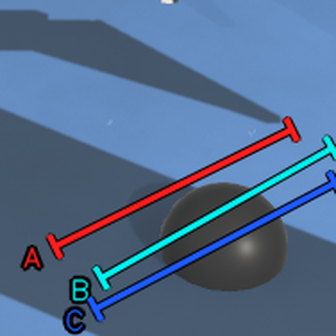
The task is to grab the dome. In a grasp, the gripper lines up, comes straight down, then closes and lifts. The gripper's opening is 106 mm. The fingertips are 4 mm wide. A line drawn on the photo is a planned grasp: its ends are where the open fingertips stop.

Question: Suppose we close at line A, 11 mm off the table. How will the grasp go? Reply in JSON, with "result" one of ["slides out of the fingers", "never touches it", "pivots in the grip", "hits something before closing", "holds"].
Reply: {"result": "never touches it"}
